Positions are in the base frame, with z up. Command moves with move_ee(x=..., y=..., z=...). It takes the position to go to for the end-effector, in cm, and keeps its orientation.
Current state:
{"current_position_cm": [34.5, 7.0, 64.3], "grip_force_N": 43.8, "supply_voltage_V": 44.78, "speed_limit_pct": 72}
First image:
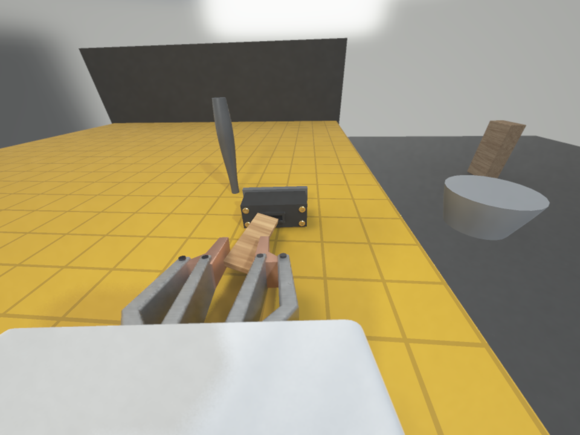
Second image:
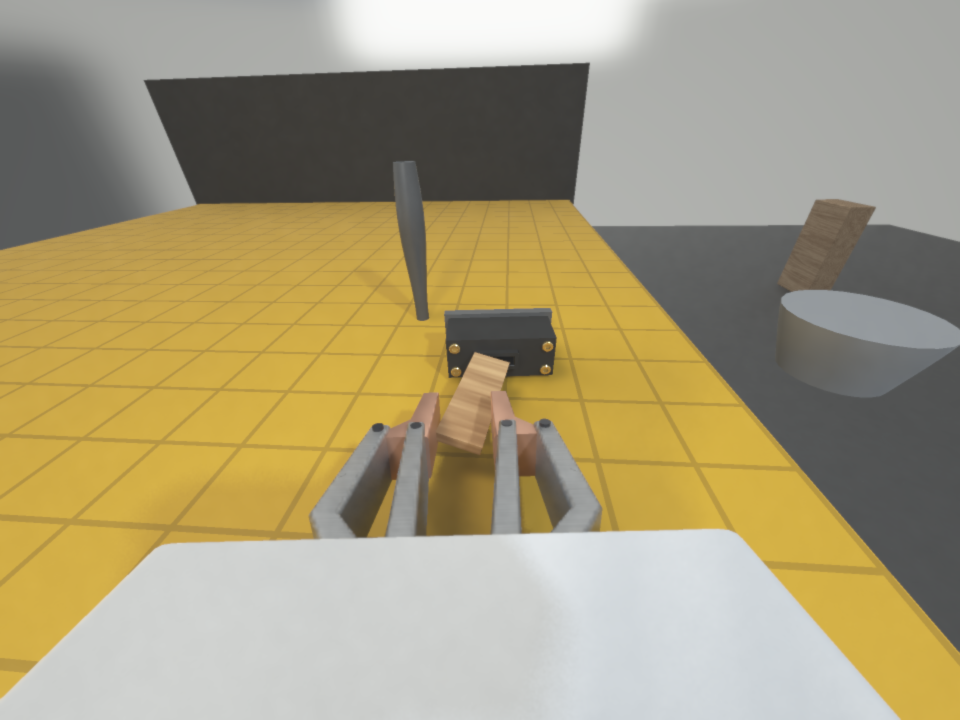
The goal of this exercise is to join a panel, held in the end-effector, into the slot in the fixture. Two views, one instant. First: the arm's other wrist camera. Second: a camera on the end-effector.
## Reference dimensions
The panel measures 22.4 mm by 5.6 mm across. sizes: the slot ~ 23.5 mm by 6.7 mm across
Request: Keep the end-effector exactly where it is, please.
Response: move_ee(x=34.5, y=7.0, z=64.3)

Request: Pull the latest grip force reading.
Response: 43.8 N
